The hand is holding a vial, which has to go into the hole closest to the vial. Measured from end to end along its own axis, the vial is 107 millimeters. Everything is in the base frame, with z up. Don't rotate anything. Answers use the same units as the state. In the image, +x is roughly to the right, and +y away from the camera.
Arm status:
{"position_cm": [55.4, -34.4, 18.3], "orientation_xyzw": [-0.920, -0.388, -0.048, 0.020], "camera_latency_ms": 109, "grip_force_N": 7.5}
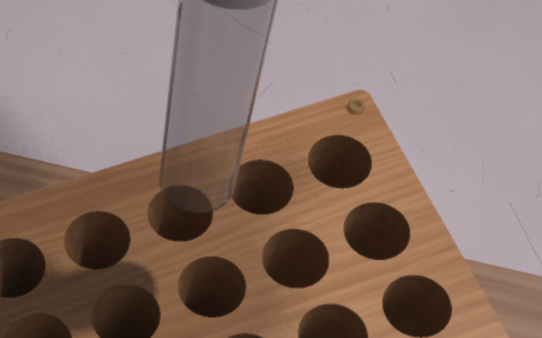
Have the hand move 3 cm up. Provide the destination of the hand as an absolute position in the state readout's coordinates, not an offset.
[55.4, -34.4, 21.3]
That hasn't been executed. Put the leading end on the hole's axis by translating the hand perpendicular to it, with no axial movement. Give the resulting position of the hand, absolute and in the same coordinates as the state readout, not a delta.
[55.9, -34.8, 18.3]
